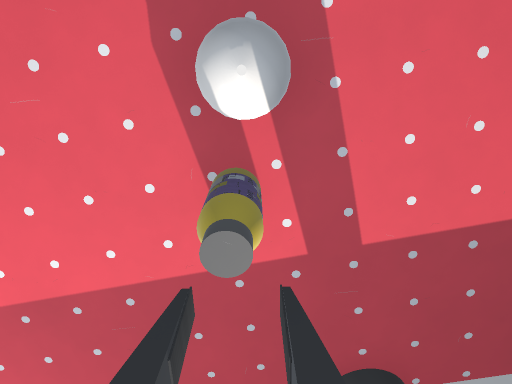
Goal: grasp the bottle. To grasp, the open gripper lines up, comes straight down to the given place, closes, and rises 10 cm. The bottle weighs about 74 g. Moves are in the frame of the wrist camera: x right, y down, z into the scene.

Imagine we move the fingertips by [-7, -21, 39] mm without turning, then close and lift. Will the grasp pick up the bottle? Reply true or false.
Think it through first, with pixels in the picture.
Open fingertips: [195, 240] and [262, 238]
Their height above the table: 76 mm
Way in: clear.
The fingers overlap it by 19 mm from their tips.
Width at the pads: 29 mm
Once gripped, the pads press on it about 25° from head-on.
Weight: about 74 g
Center of mass: [232, 213], 1 mm horizontally from the middle of where it's gripped
The pads can hold that.
Answer: true

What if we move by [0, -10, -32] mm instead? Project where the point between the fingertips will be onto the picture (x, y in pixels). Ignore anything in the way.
[230, 304]

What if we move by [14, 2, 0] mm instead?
[267, 305]

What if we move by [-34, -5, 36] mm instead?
[180, 269]
